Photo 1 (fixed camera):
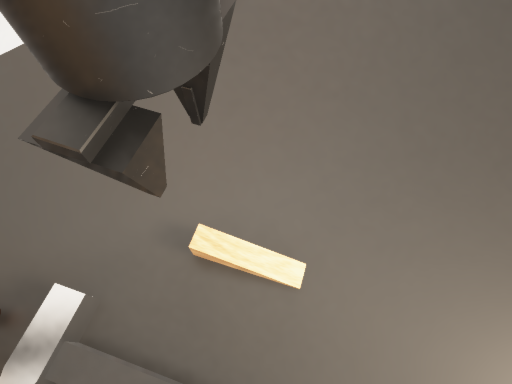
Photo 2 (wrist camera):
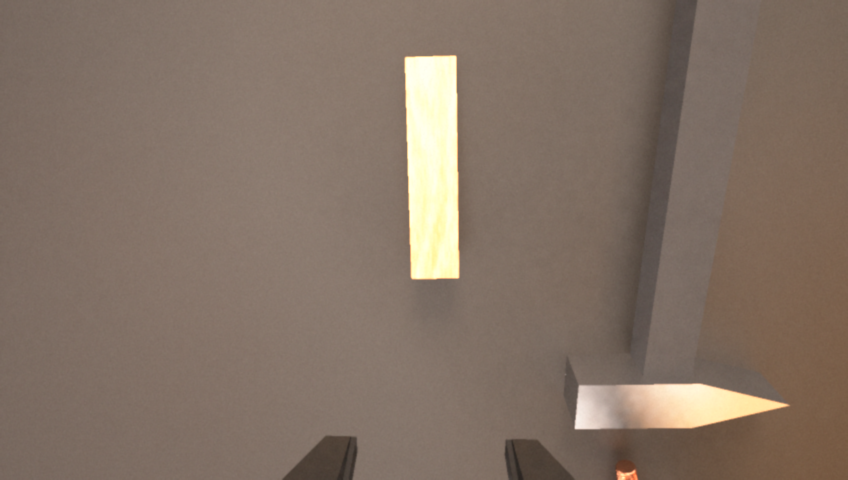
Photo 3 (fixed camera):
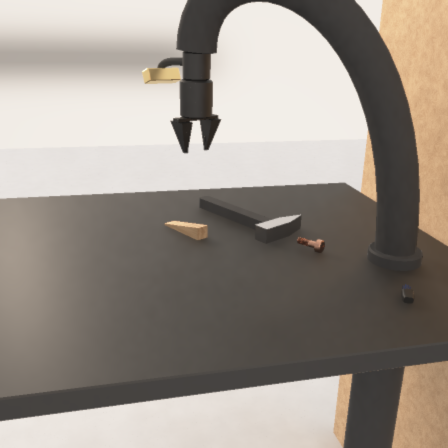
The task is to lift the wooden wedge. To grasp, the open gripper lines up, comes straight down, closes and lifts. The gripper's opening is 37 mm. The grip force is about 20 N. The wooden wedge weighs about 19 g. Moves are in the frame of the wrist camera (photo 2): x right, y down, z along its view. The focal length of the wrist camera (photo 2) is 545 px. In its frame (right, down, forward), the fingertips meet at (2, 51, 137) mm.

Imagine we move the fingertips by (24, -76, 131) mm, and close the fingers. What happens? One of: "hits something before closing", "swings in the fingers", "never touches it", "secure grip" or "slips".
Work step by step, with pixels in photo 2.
Open fingertips: (437, 189) and (513, 190)
Their height above the table: 8 mm
Way in: a finger hits the wooden wedge at (437, 198).
Answer: hits something before closing

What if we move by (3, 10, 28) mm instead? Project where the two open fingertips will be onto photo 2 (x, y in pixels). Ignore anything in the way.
(377, 441) and (499, 443)

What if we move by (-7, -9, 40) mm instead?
(352, 371) and (466, 373)

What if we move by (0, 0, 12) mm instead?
(362, 428) and (498, 430)
